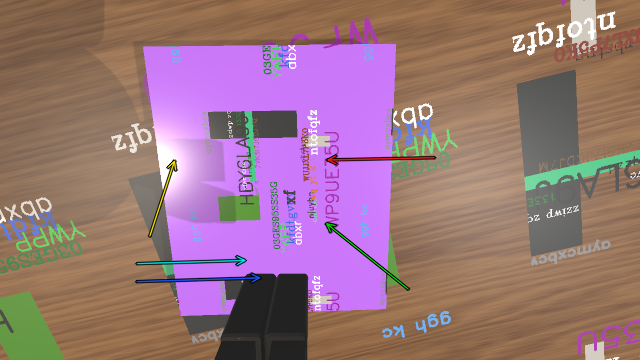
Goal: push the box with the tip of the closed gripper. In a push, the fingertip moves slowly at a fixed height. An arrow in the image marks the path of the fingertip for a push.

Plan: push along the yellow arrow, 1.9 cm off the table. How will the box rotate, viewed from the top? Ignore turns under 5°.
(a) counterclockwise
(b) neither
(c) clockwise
c

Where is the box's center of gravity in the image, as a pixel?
[280, 186]
